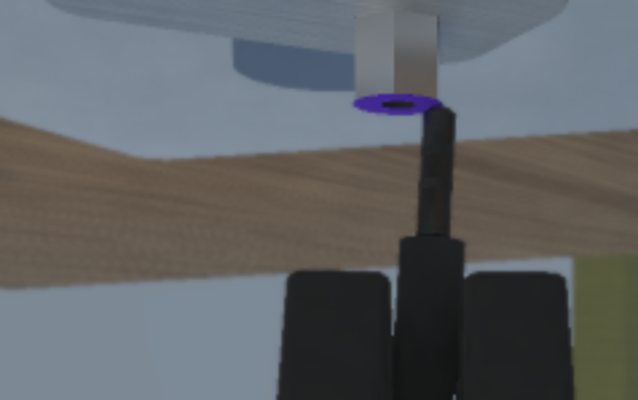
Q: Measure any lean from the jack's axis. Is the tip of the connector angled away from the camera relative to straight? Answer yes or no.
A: yes
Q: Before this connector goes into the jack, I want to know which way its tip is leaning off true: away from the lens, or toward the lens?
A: Away from the lens
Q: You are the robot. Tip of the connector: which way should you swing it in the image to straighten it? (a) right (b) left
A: b
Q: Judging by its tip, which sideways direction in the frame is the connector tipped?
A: Right
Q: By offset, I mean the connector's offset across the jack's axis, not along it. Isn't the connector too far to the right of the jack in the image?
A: Yes
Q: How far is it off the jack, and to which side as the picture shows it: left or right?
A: 4.3 mm to the right
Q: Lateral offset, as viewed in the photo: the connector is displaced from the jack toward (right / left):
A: Right
